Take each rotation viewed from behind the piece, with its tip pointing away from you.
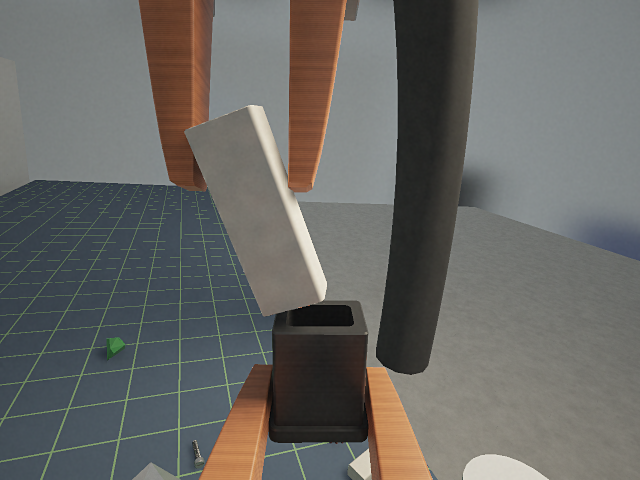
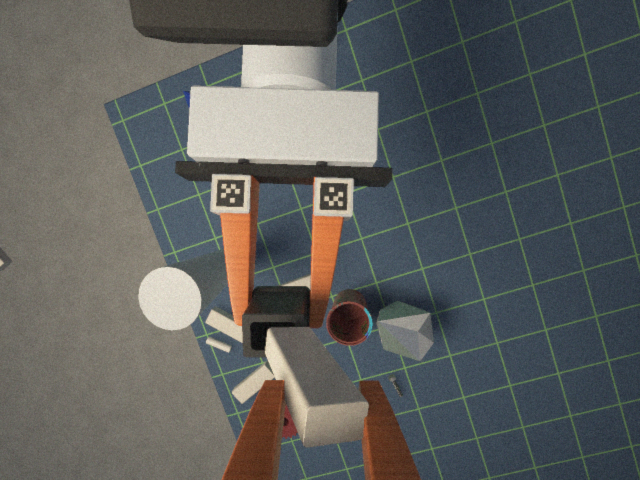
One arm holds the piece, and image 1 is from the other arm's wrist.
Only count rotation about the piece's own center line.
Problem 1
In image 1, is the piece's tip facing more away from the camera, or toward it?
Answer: away
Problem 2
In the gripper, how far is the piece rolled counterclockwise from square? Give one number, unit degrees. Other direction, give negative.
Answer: -7
